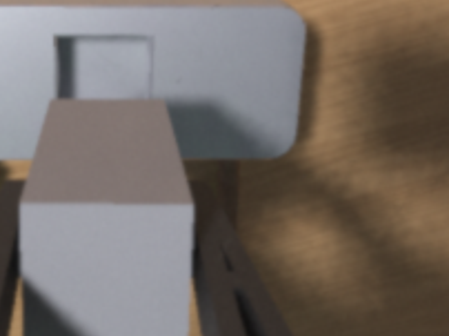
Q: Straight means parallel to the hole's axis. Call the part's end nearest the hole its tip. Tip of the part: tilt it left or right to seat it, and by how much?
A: Left by 2°
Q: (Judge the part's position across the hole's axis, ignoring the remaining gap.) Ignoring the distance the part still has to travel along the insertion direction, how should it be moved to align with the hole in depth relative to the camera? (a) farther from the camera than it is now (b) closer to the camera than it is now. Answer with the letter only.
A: b
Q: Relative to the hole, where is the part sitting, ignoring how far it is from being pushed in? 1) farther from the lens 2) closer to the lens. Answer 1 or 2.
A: 1
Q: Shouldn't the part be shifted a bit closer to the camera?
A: Yes
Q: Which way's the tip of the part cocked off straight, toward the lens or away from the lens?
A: Away
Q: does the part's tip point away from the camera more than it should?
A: yes
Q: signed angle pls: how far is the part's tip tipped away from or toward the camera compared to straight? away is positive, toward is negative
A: +3°
